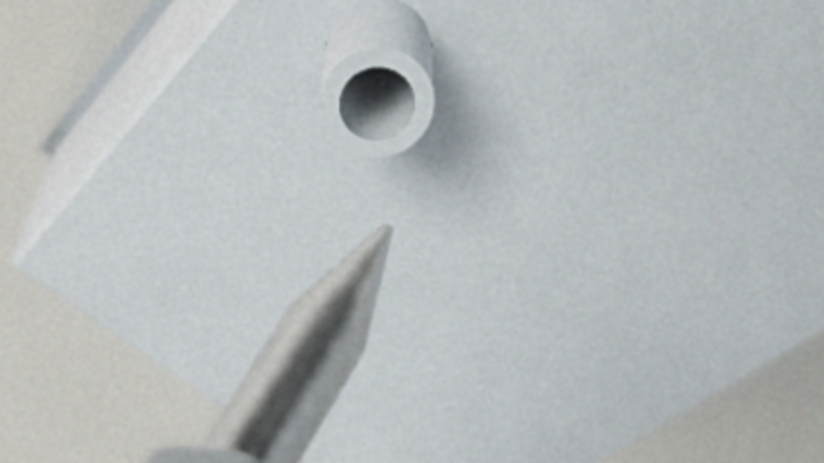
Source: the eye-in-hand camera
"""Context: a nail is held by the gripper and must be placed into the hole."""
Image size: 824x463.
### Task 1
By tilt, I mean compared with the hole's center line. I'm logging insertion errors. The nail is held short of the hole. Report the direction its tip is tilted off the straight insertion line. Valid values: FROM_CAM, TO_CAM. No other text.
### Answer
TO_CAM
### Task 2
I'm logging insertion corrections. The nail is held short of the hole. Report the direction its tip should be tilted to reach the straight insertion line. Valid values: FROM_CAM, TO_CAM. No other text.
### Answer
FROM_CAM
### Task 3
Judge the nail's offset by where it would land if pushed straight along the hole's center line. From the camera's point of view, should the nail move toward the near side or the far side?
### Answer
Toward the far side.
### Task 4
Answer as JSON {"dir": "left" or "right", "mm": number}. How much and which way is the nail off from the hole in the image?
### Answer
{"dir": "right", "mm": 0.8}
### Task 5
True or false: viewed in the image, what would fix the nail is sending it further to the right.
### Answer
False
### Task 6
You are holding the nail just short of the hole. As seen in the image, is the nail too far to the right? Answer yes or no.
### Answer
Yes
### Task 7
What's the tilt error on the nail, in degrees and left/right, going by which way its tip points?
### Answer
27° right
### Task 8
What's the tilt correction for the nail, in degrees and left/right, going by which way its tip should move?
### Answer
27° left
